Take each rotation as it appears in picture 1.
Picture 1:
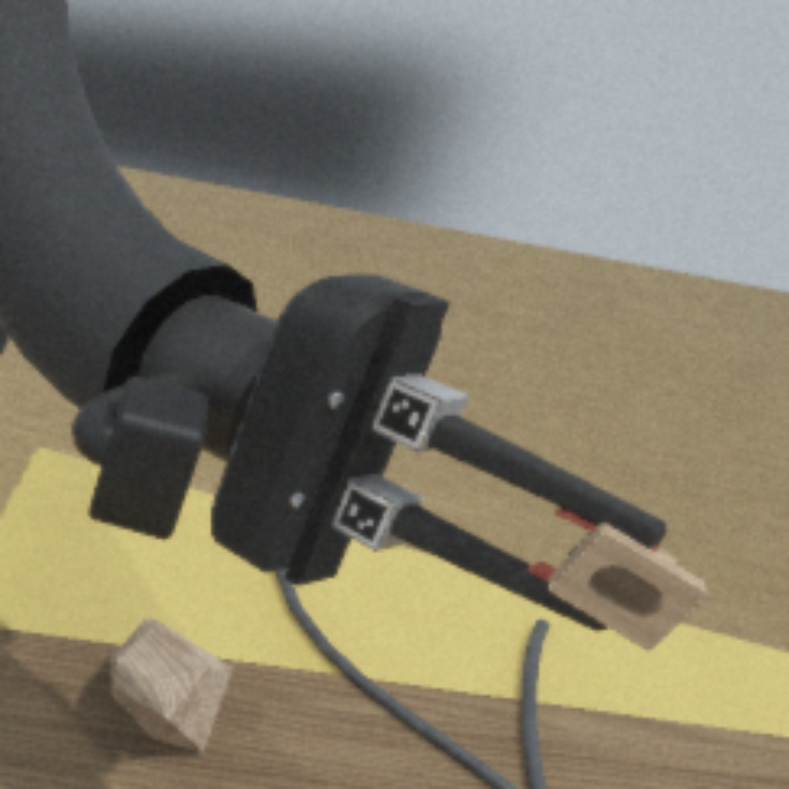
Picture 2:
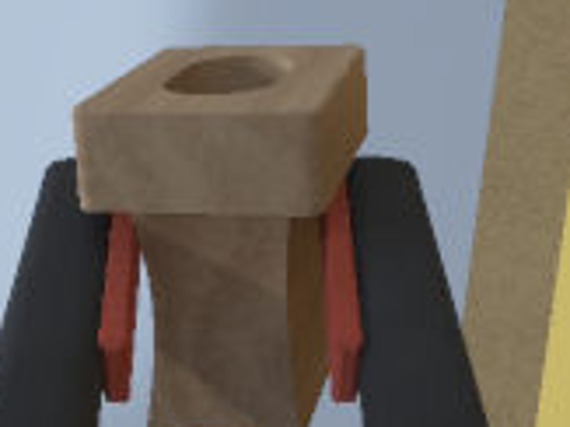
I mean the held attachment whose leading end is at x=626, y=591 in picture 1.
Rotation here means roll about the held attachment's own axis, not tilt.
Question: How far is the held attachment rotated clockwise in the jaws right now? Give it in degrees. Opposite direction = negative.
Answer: 14
